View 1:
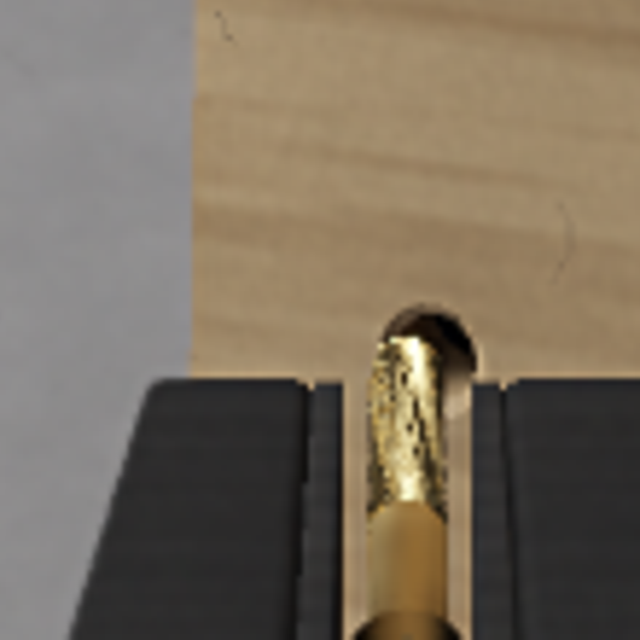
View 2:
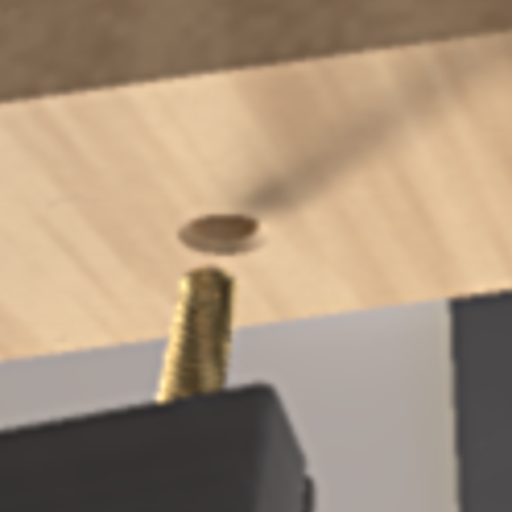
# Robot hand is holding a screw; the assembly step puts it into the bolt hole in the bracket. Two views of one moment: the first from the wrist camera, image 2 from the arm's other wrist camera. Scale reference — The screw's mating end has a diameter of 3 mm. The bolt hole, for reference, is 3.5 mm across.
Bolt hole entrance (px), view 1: (432, 361)
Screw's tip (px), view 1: (407, 371)
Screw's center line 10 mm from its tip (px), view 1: (407, 502)
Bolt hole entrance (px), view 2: (224, 235)
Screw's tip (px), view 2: (209, 285)
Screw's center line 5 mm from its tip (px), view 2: (198, 358)
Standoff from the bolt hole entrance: 2.7 mm
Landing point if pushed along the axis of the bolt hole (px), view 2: (212, 238)
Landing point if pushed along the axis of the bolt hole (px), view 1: (428, 344)

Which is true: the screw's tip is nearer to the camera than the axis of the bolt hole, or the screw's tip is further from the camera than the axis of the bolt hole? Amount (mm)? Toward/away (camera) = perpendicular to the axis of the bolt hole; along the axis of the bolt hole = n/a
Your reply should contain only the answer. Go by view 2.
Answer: 0.4 mm further

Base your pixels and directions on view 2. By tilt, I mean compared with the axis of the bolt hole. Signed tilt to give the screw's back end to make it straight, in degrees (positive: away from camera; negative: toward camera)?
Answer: +19.4°

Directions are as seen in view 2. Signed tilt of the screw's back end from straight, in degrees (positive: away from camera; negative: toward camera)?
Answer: -19.4°
